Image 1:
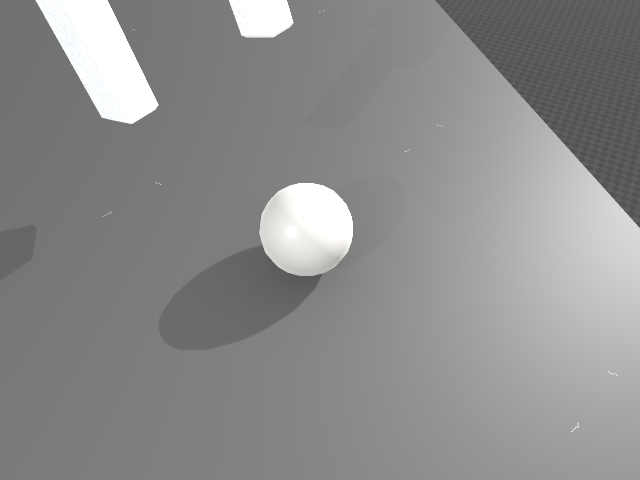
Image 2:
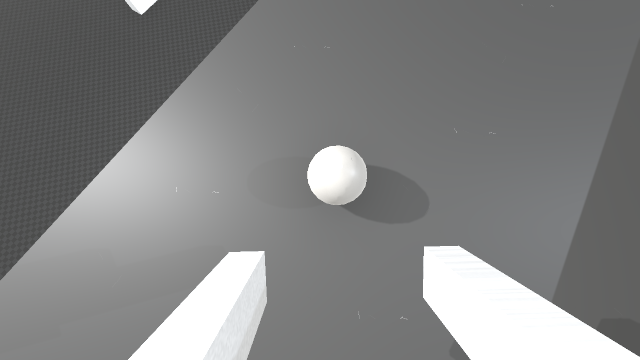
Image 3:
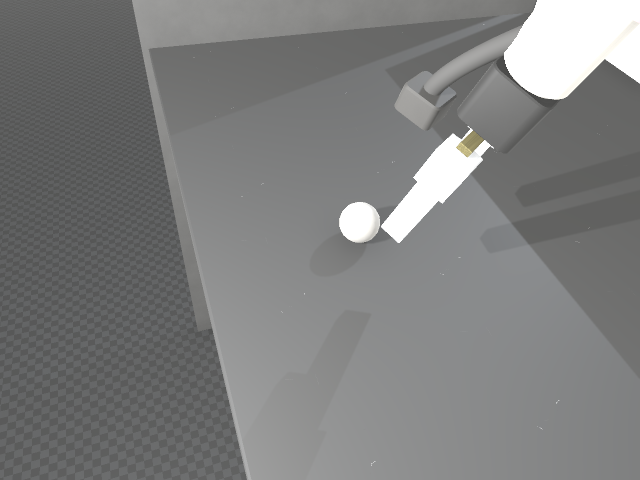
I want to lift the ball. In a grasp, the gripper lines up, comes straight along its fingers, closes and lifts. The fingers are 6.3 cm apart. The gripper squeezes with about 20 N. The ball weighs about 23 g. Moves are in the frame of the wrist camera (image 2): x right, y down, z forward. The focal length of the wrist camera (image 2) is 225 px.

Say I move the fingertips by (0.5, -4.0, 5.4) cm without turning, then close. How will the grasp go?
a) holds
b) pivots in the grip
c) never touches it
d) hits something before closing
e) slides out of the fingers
e
